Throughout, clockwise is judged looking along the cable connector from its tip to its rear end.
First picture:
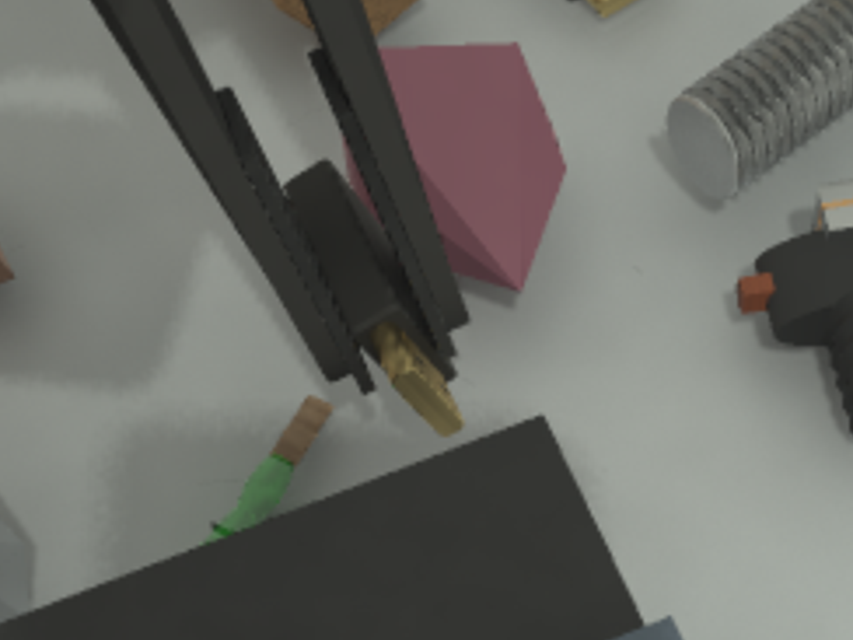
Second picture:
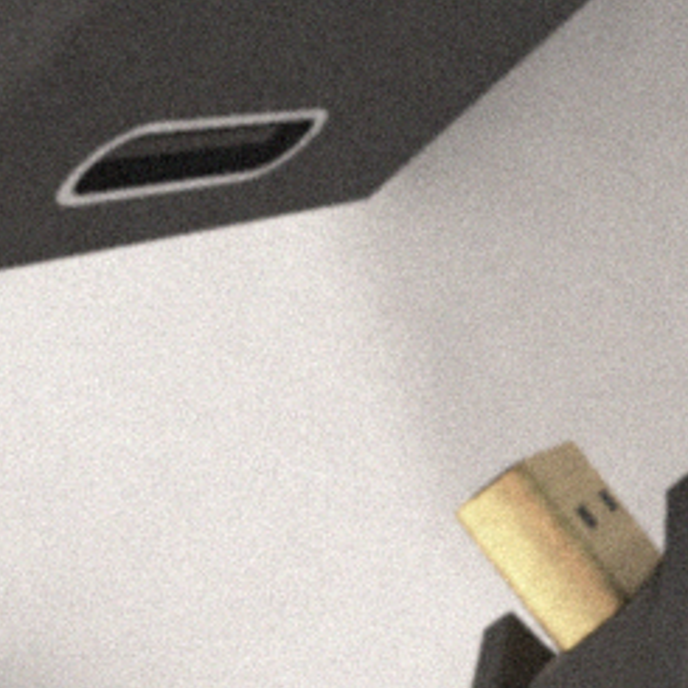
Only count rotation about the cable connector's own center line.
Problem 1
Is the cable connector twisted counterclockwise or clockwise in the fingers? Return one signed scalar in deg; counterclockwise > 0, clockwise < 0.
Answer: 11
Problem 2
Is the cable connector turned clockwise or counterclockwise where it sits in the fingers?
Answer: counterclockwise
